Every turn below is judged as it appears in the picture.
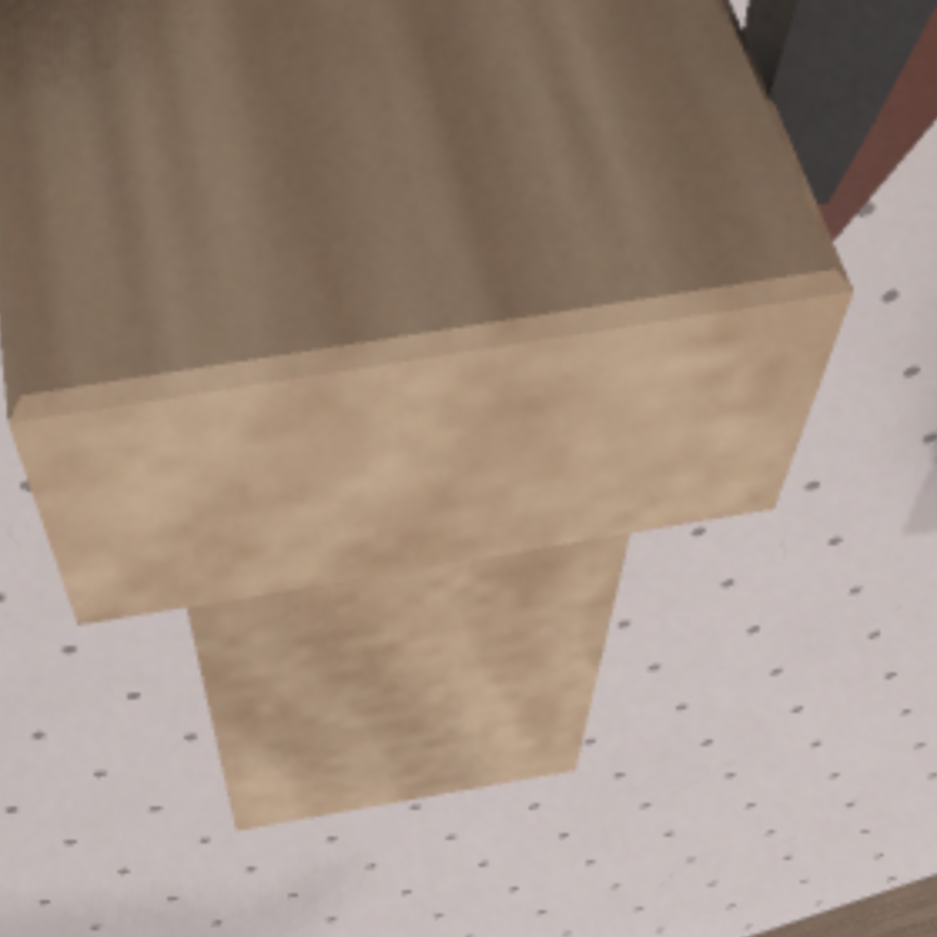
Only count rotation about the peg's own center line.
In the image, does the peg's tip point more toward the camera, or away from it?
away
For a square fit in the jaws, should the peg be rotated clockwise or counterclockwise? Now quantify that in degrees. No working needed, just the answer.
clockwise, 11°
